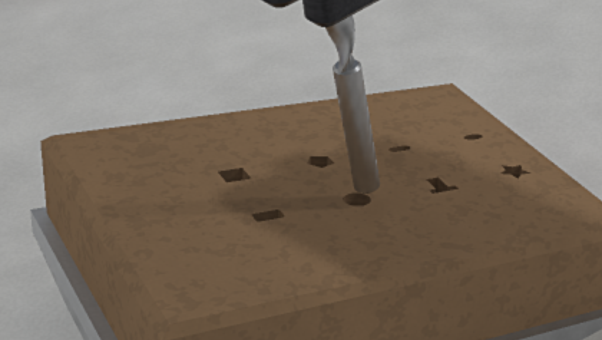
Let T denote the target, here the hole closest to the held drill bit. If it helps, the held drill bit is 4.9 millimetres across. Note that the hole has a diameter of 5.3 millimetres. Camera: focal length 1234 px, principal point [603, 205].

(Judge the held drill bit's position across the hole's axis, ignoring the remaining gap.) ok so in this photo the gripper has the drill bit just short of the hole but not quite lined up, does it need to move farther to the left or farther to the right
farther to the left

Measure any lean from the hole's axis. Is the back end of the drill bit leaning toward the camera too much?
Yes

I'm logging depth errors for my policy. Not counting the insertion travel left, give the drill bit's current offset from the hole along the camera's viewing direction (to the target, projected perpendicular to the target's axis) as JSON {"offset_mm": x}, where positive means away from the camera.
{"offset_mm": -1.0}

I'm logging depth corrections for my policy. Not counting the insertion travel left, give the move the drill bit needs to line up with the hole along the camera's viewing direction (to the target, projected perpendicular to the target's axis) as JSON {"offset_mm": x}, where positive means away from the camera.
{"offset_mm": 1.0}

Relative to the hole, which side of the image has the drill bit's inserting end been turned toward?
Right

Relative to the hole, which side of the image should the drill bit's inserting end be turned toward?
Left

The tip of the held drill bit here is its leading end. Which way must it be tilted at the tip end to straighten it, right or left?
left
